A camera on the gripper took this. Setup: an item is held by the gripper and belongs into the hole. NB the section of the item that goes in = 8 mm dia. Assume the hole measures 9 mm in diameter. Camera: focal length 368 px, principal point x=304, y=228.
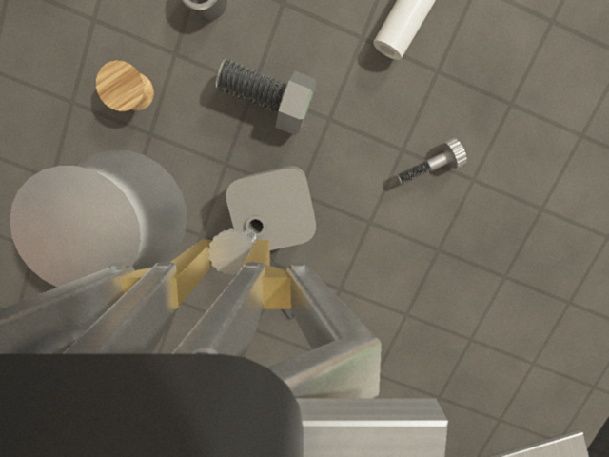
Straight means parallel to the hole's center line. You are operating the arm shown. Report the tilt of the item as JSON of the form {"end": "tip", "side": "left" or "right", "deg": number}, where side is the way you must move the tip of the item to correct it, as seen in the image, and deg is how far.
{"end": "tip", "side": "left", "deg": 2}

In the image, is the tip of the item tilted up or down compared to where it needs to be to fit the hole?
down
